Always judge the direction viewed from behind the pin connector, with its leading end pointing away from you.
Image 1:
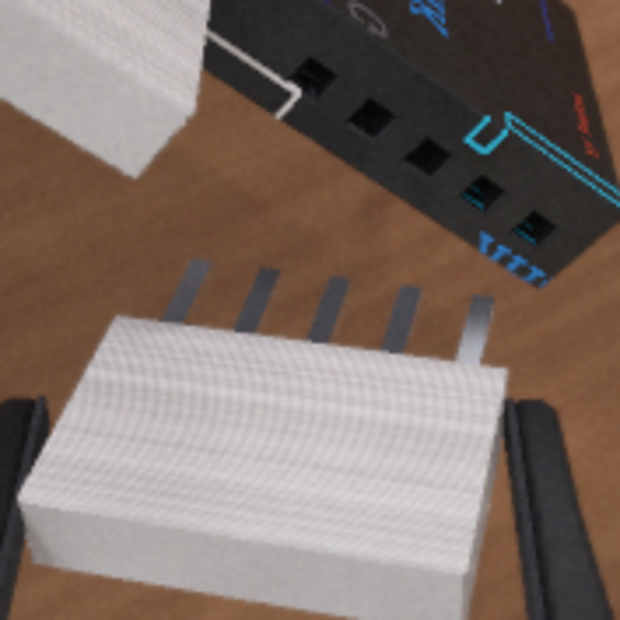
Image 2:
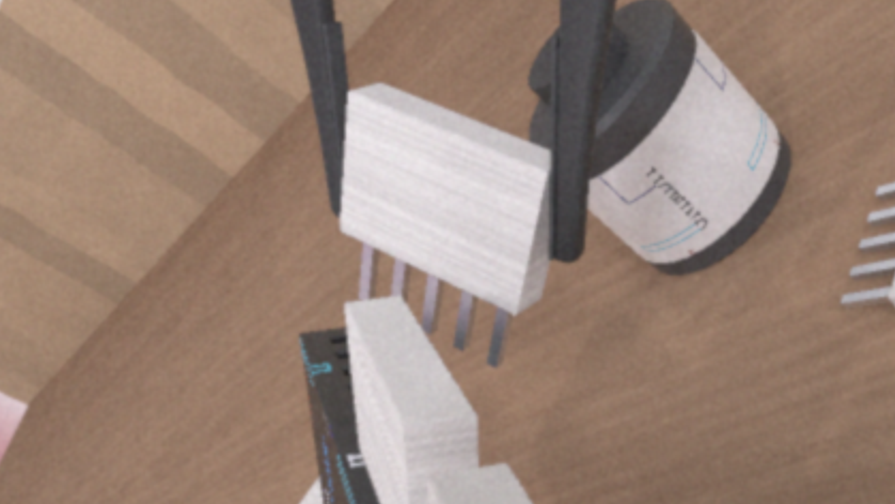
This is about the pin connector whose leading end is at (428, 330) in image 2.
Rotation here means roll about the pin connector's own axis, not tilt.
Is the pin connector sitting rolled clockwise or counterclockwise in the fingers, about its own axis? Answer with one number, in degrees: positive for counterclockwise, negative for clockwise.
2
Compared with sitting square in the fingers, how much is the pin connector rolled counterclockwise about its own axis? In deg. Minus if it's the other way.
2
